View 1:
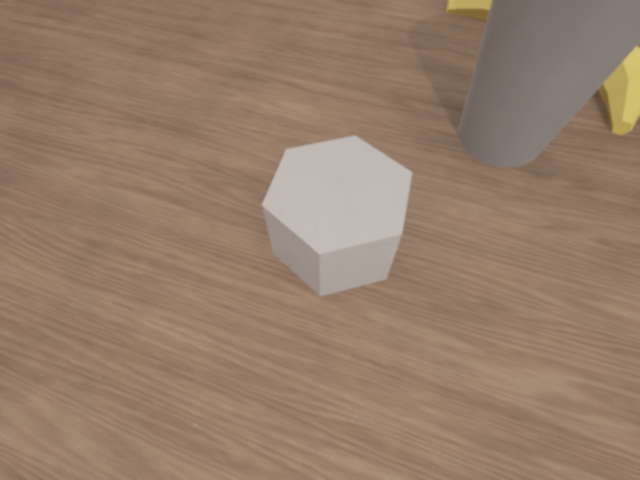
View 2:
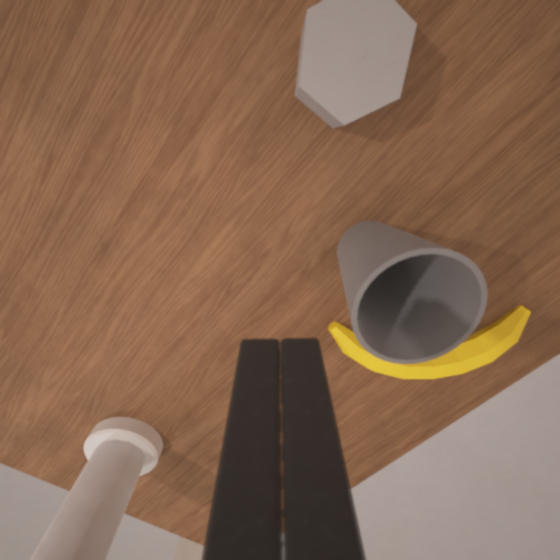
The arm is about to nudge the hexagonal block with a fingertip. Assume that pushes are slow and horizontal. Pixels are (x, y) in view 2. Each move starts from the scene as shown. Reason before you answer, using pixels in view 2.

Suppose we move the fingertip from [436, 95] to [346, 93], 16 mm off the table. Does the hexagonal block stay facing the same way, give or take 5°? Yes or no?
Center of mass: [347, 64]
Looking along the push, its line passes 16 mm left of the center of mass.
Pushing on the left turns it clockwise.
Answer: No

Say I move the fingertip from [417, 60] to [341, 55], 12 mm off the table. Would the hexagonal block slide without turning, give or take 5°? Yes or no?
Center of mass: [347, 64]
Looking along the push, its line passes 7 mm right of the center of mass.
Pushing on the right turns it counterclockwise.
Answer: No

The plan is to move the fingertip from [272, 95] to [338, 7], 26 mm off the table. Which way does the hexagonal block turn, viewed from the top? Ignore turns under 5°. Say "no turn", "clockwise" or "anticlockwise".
Center of mass: [347, 64]
Looking along the push, its line passes 26 mm left of the center of mass.
Pushing on the left turns it clockwise.
Answer: clockwise
